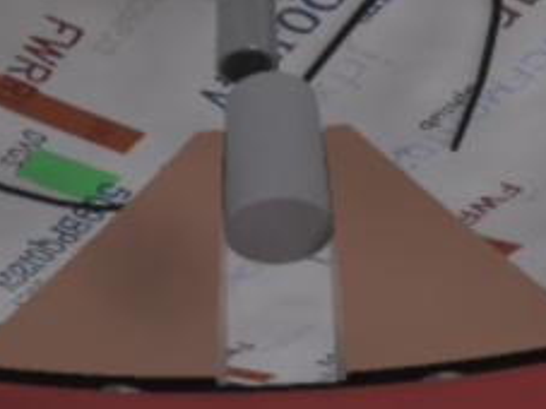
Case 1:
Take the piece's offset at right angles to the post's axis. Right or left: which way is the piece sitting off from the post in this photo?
right
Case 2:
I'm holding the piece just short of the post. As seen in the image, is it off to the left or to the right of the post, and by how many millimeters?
To the right, 3.7 mm
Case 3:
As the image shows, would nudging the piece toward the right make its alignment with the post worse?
Yes
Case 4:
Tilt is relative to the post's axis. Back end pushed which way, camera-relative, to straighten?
Away from the camera.
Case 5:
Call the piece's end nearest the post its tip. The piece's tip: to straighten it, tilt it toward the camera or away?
Toward, by 10.8°.
